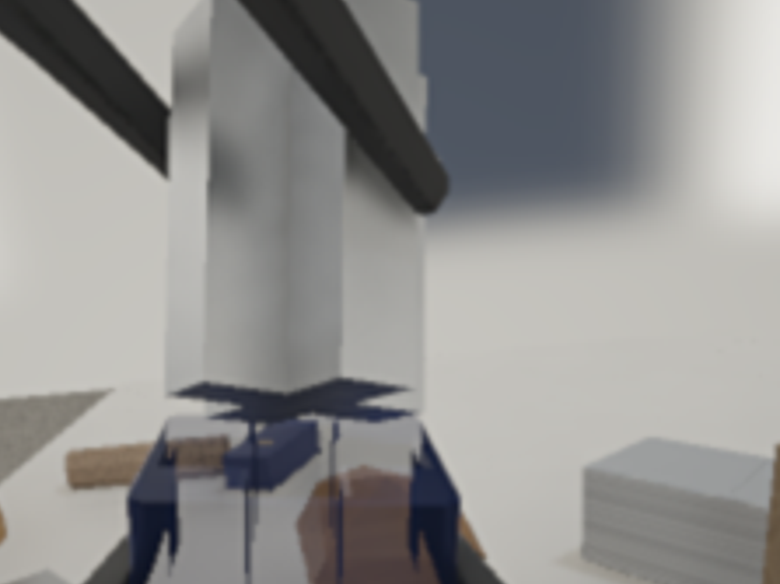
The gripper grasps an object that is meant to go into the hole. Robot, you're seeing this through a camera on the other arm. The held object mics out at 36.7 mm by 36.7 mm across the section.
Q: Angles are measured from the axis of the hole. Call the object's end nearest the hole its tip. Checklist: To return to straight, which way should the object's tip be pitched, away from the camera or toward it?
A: The tip should be pitched 24.8° away from the camera.

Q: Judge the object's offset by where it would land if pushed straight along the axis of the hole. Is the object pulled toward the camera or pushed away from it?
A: pulled

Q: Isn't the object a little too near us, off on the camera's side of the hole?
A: Yes

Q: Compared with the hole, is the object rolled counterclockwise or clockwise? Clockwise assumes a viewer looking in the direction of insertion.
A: Counterclockwise

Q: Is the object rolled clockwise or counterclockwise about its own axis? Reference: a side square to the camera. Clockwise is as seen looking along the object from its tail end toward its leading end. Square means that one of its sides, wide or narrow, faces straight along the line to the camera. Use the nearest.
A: Counterclockwise

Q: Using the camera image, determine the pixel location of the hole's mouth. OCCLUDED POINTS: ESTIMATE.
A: [293, 451]

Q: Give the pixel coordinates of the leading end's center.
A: [299, 404]

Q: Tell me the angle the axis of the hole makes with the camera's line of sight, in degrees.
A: 72.8°

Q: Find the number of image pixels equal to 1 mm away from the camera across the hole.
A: 1.9

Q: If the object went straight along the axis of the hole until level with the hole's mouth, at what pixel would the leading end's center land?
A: [299, 463]

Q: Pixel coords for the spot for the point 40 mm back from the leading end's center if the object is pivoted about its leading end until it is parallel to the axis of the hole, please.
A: [300, 94]

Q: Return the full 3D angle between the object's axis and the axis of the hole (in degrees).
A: 24.9°

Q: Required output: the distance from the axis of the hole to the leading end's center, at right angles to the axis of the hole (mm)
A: 6.1 mm
